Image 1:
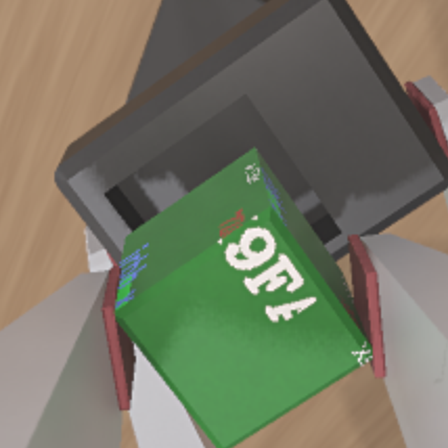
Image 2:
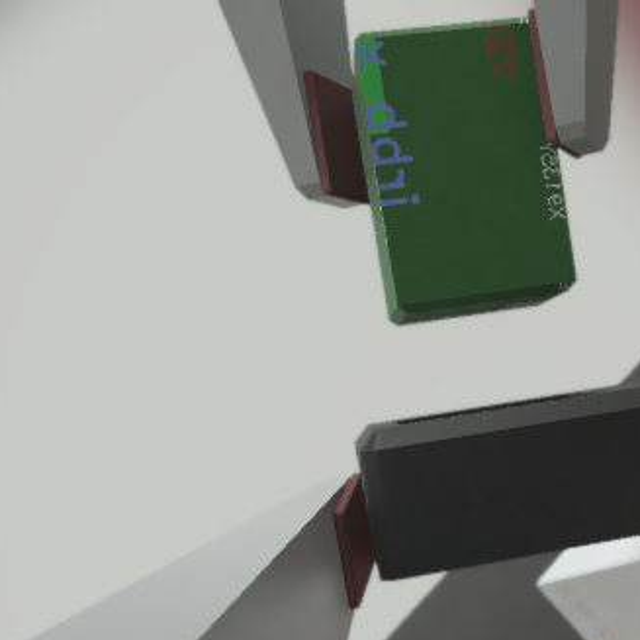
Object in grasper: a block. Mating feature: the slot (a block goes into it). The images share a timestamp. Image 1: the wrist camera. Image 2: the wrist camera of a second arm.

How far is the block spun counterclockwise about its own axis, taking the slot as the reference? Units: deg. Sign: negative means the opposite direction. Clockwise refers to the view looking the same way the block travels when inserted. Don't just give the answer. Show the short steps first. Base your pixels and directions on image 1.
Across its leading end, its midline runs from (177, 290) to (292, 212)
Matched to the slot, that would run from (177, 290) to (292, 212)
So it's rolled about 0°
So: 0
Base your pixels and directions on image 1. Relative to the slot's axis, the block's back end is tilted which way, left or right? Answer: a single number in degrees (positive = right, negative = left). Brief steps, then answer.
Leading end at (234, 252)
20 mm back along its center line: (241, 305)
If it were straight, that would be at (241, 305)
The difference has a component of 0.0 px right
At about 8.97 px/mm, that's 0.0 / 8.97 = 0.0 mm
Its back end leans asin(0.0 / 20) = 0° that way
So: 0
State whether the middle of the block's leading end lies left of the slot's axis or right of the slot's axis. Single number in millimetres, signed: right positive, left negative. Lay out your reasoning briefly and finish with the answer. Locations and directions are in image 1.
Leading end at (234, 252), slot at (223, 213)
Gap along the axis ≈ 11.7 mm
Pushed straight in, it lands at (230, 226)
Its miss has a component of 5.5 px right
Scale that way ≈ 7.23 px/mm
Offset = 5.5 / 7.23 = 0.8 mm
So: 0.8
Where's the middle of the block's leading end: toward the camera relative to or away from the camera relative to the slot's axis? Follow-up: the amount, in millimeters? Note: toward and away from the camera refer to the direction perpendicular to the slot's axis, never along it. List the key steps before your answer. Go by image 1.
Image 1: leading end at (234, 252), slot at (223, 213)
Image 2: leading end at (477, 309), slot at (492, 407)
Let g be the gap along the axis, d the offset away from image 1's camera, and s the offset to the right in image 1
s ≈ 0.8 mm
In image 1 it looks 5.1 mm out along the axis: 0.27 g + 0.96 d - 0.01 s = 5.1
In image 2 it looks 11.7 mm out along the axis: 1.0 g - 0.02 d - 0.01 s = 11.7
Solving: g = 11.7 mm, d = 2.0 mm
So: Away, 2.0 mm
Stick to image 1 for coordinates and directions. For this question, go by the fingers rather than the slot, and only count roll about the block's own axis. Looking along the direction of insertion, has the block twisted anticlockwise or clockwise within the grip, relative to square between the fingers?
anticlockwise
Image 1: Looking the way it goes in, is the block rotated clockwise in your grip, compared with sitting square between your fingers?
No
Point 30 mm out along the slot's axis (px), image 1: (231, 284)
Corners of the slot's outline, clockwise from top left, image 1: (103, 193), (245, 93), (342, 232), (203, 325)
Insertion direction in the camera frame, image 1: [0.00, -0.32, 0.95]
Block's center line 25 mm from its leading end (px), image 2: (444, 94)
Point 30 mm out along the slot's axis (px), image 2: (453, 156)
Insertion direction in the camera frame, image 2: [0.15, 0.98, 0.09]
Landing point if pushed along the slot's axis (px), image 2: (493, 407)
